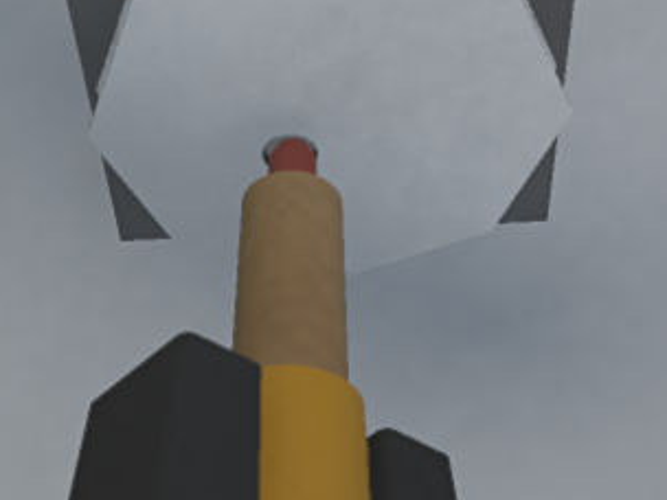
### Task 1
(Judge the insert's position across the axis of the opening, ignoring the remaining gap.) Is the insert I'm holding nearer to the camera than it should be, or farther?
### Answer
It's nearer than it should be.
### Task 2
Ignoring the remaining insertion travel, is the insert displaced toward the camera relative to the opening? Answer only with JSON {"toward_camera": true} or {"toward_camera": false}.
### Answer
{"toward_camera": true}
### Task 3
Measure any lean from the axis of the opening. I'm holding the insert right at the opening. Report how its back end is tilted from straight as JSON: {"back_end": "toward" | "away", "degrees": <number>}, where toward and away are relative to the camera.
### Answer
{"back_end": "away", "degrees": 2}
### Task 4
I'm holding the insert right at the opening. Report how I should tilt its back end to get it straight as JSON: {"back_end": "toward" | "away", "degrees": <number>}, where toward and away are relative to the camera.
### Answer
{"back_end": "toward", "degrees": 2}
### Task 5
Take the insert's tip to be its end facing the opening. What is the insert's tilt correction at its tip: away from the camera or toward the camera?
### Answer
The tip needs 2° away from the camera.
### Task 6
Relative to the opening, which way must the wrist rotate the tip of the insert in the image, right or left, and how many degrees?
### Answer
Left, 2 degrees
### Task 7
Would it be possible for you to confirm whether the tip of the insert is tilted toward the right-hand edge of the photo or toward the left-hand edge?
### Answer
It is tilted toward the right-hand edge.
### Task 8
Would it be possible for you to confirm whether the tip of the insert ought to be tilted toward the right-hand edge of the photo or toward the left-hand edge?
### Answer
It ought to be tilted toward the left-hand edge.
